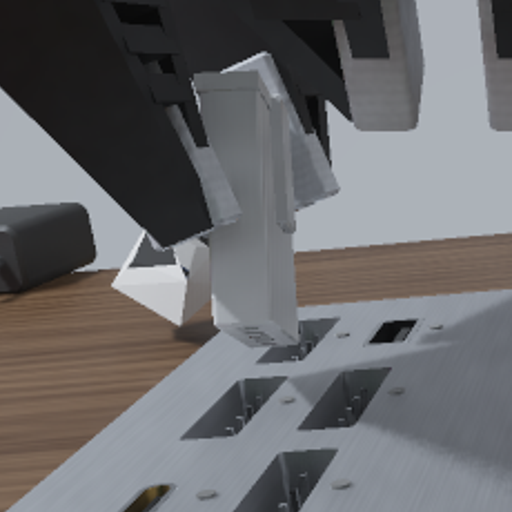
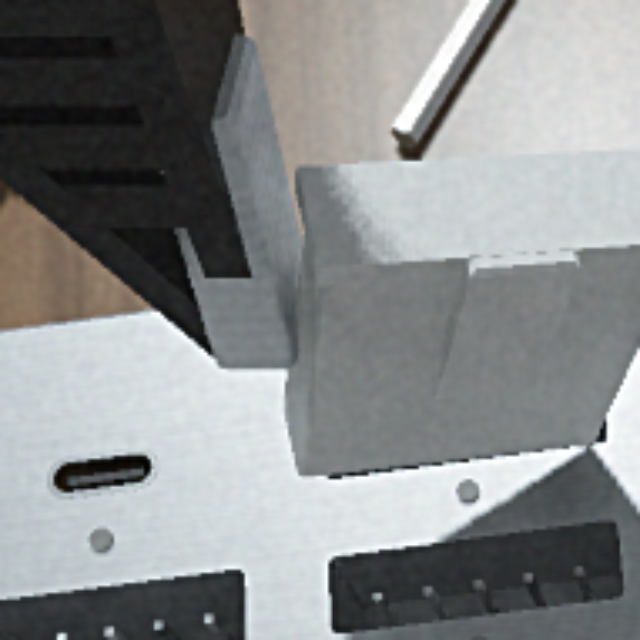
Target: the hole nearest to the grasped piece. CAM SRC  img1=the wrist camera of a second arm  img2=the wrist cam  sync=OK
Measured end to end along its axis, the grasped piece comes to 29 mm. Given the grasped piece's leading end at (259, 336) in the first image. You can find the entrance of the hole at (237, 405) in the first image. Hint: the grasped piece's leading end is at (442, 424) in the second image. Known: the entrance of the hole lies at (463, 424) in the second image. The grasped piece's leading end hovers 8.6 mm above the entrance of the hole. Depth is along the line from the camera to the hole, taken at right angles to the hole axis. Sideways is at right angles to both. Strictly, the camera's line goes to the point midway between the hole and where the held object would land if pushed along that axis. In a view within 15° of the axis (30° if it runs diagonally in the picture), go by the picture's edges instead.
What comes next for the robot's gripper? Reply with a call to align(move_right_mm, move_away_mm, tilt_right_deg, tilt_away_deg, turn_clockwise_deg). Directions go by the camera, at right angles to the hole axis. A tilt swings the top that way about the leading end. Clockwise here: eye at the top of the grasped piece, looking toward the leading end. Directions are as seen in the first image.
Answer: align(-4.1, 1.6, -6, -20, 9)

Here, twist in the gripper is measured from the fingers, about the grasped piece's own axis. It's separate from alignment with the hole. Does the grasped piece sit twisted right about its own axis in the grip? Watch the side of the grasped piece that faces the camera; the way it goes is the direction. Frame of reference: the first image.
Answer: Yes
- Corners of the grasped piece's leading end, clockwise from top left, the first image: (212, 327), (272, 323), (300, 344), (248, 348)
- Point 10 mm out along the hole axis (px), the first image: (223, 328)
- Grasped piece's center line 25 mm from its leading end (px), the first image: (246, 136)
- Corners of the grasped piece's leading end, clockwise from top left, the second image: (280, 402), (576, 372), (596, 445), (298, 480)
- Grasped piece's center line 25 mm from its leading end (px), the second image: (498, 241)
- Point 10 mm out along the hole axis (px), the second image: (437, 366)
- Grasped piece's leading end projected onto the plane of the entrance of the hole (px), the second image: (464, 472)
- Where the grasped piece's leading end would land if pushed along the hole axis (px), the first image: (271, 403)
